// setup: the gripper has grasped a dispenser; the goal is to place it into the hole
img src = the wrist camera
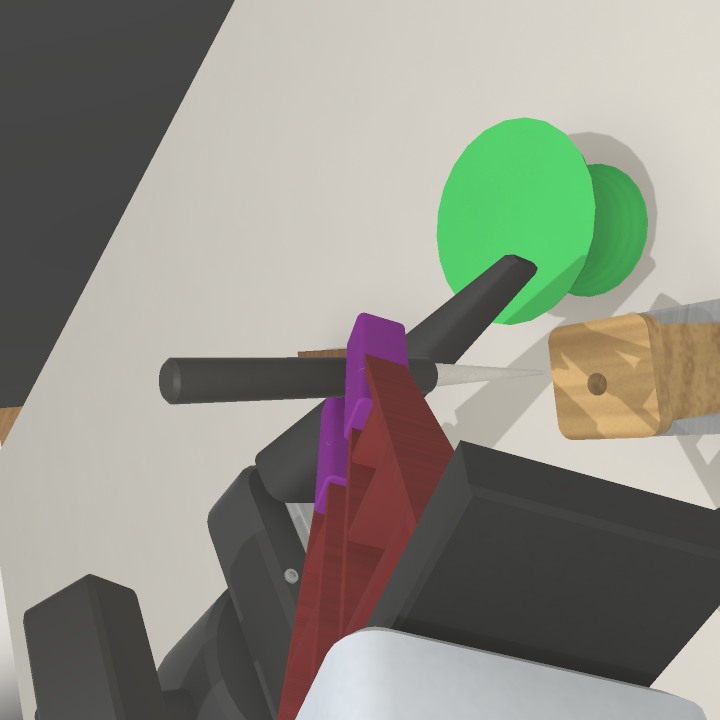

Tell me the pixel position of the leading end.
[545, 372]
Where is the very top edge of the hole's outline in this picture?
[595, 372]
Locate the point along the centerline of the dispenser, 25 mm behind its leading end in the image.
[484, 373]
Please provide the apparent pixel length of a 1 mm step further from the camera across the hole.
3.0
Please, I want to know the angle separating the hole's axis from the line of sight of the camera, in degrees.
35
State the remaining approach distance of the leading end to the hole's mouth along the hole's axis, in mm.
12.8 mm
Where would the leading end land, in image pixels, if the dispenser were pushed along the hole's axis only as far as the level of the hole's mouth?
[572, 369]
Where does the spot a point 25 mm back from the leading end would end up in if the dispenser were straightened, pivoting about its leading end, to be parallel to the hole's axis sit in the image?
[484, 377]
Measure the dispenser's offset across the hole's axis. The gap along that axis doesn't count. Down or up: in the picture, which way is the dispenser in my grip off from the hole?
up
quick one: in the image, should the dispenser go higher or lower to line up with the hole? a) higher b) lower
b
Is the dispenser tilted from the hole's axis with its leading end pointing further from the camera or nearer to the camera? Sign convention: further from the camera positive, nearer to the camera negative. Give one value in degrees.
0
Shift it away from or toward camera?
Toward
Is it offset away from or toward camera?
Away
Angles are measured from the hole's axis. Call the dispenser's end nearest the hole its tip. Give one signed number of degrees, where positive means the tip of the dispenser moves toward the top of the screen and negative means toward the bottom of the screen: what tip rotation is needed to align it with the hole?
2
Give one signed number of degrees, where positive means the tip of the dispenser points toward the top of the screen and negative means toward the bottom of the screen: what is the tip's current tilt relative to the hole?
-2
